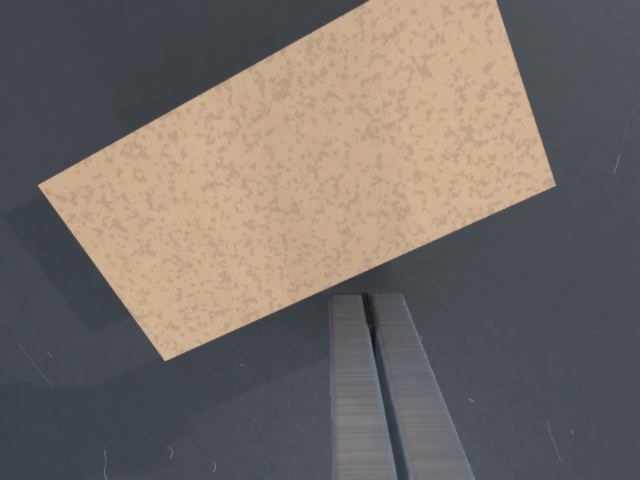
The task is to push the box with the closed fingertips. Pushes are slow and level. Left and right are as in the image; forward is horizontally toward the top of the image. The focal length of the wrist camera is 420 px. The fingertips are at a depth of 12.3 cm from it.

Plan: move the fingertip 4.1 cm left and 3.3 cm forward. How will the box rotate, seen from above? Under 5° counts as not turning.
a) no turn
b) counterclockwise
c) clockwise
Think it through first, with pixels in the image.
The push goes from (365, 319) to (215, 210).
In the image, it goes mostly left.
The center of mass is at (301, 166). Projected to the push's height, it's at (303, 159).
The push's line passes below the center of mass.
Pushing left, below the center of mass, turns it clockwise.
Answer: c
